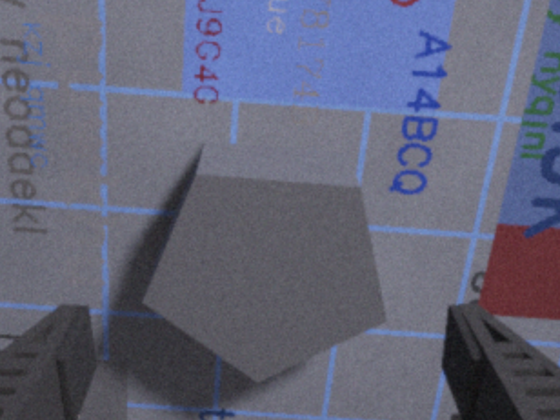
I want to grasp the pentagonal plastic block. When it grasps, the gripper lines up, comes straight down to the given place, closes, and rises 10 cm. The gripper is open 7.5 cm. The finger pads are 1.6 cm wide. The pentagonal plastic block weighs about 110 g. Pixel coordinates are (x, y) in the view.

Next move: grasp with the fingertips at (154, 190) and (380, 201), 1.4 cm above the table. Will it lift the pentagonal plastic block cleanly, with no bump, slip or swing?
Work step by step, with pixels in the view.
Way in: clear.
The fingers overlap it by 1.4 cm from their tips.
Width at the pads: 6.2 cm
Once gripped, the pads press on it about 20° from head-on.
Weight: about 110 g
Center of mass: (268, 254), 2.2 cm horizontally from the middle of where it's gripped
The pads can hold that.
Answer: Yes
